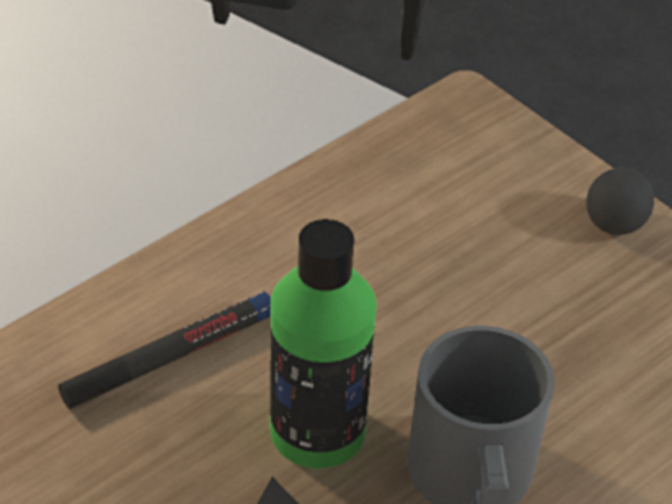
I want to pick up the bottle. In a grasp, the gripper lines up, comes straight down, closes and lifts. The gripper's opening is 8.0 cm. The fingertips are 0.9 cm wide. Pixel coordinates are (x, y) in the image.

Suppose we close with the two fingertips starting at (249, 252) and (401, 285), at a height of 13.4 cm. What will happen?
It's held firmly, and lifts cleanly.
